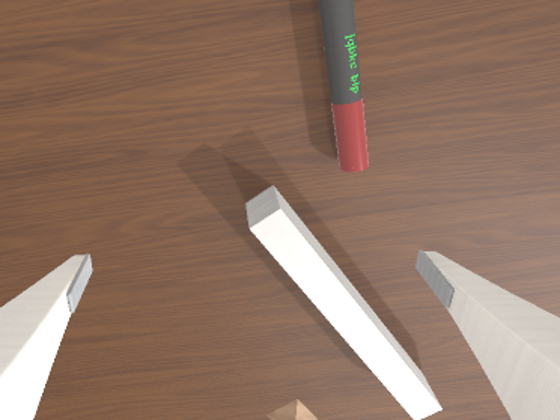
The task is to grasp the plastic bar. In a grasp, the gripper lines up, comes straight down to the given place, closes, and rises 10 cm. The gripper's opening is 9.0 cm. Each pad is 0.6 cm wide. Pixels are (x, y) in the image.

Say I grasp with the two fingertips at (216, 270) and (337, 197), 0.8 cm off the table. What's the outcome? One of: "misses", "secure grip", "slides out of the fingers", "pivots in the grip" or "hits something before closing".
secure grip
